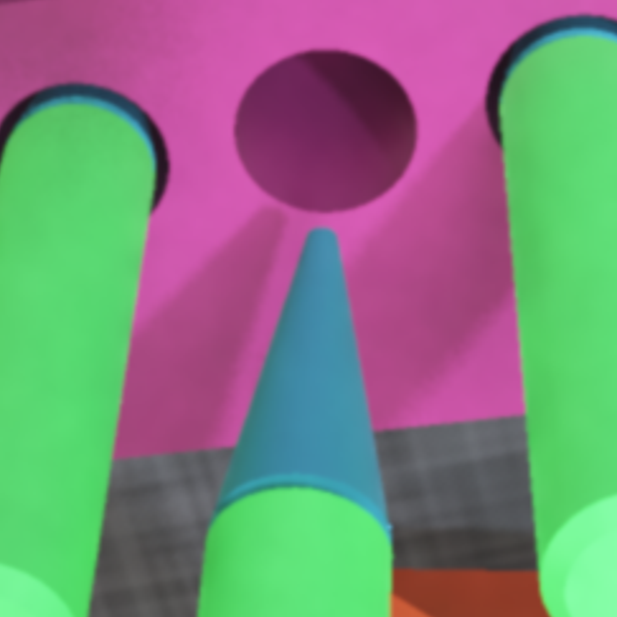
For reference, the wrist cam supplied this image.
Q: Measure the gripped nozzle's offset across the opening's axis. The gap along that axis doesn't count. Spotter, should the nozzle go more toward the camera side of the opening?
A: Yes

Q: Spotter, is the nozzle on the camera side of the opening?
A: No

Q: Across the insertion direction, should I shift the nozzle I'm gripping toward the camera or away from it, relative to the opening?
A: I should shift it toward the camera.

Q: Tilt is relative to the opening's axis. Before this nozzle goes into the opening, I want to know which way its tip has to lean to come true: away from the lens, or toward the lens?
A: Away from the lens

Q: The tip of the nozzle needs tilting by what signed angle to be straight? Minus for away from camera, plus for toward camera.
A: -10.5°
